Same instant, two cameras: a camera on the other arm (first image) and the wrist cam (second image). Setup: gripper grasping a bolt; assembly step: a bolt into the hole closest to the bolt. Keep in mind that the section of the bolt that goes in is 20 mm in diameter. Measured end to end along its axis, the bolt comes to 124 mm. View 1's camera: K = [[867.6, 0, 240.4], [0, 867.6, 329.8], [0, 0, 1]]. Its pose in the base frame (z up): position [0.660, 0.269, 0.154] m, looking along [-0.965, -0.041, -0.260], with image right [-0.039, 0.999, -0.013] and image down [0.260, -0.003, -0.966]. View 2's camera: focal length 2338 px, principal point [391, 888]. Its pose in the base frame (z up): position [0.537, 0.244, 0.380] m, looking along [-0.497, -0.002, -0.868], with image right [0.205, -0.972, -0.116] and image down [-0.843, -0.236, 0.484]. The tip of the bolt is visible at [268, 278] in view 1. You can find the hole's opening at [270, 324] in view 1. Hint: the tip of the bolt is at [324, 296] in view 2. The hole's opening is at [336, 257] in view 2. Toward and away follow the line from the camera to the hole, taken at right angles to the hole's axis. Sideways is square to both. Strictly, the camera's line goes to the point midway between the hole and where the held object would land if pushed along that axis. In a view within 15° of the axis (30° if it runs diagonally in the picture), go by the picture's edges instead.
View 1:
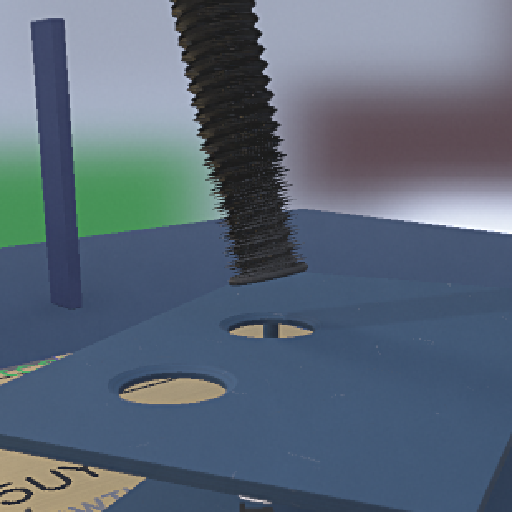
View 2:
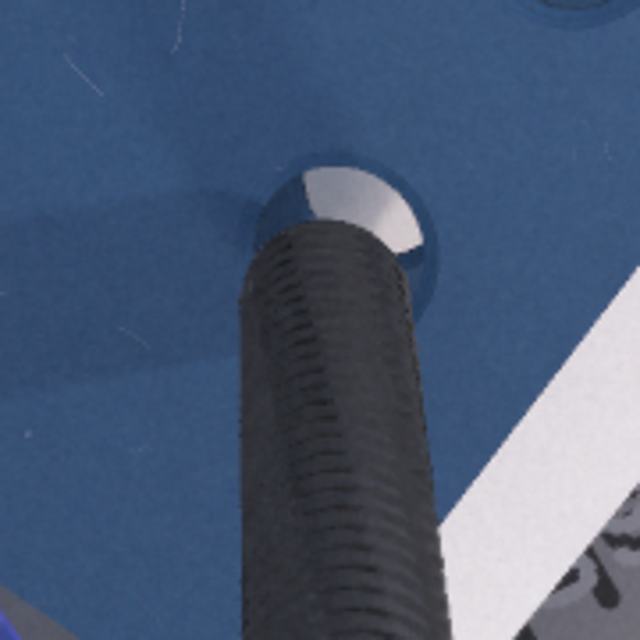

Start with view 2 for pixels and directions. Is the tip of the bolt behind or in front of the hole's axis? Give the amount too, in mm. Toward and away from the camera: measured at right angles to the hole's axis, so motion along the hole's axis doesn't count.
behind, 1.5 mm
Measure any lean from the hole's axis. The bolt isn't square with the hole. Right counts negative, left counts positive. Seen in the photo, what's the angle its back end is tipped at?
-13°
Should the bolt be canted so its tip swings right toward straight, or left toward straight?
Right
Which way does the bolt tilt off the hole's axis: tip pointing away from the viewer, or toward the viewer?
toward
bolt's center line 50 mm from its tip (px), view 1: [225, 65]
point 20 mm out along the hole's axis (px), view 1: [270, 240]
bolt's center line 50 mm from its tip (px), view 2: [338, 515]
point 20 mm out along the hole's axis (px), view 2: [312, 301]
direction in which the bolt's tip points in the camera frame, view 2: [-0.05, -0.63, 0.77]
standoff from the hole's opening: 10.8 mm
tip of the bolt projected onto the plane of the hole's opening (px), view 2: [337, 272]
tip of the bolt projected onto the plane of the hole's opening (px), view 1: [269, 322]
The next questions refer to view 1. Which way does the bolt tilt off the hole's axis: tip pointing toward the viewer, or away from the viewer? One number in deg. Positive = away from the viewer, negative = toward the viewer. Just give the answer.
-8
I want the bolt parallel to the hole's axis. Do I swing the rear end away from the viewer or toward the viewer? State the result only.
toward
